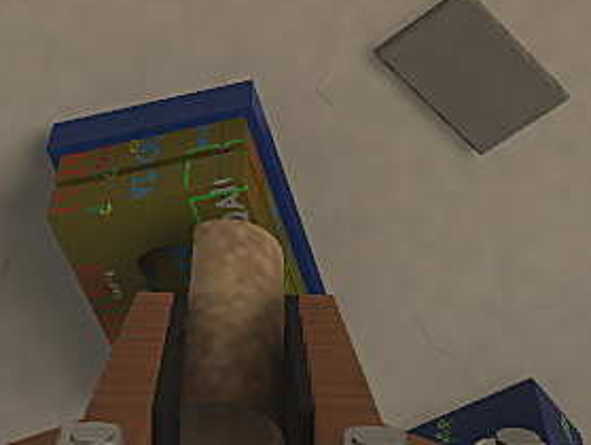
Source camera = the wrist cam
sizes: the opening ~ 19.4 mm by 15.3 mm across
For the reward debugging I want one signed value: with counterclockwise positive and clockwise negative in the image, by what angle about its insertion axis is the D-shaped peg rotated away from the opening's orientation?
-16.8°
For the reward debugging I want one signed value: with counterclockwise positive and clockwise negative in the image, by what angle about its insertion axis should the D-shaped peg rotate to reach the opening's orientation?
16.8°
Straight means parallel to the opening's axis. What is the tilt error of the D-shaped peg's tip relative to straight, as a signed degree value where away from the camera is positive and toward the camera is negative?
-2.1°
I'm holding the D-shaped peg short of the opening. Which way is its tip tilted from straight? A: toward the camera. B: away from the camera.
A
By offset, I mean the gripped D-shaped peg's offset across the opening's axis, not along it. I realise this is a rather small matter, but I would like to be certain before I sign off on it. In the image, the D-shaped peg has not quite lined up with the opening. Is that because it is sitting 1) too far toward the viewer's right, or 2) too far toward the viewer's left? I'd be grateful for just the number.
1
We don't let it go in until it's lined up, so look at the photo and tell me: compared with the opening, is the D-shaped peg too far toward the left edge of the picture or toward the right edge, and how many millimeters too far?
Toward the right edge, 8 mm
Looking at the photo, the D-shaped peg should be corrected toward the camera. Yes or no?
No
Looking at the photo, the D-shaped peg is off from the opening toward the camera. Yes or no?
Yes
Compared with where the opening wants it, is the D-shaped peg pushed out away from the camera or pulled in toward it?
Pulled in
